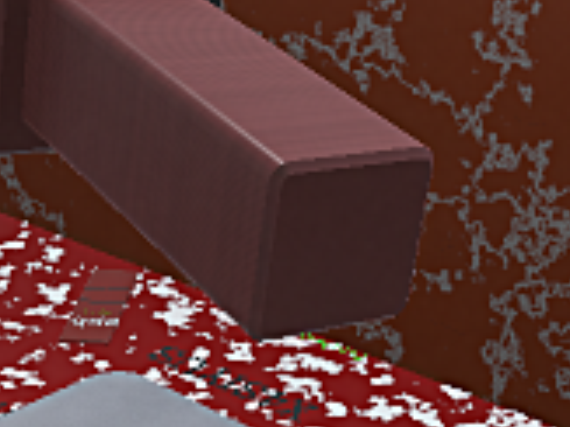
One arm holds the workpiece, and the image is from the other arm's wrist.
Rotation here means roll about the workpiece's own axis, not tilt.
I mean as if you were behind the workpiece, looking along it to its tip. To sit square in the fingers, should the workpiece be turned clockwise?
yes
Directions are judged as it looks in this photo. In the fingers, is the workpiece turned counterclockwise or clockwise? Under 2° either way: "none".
clockwise
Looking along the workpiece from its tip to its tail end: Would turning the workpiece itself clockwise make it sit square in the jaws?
no
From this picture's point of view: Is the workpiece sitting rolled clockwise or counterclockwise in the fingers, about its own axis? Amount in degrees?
6° clockwise
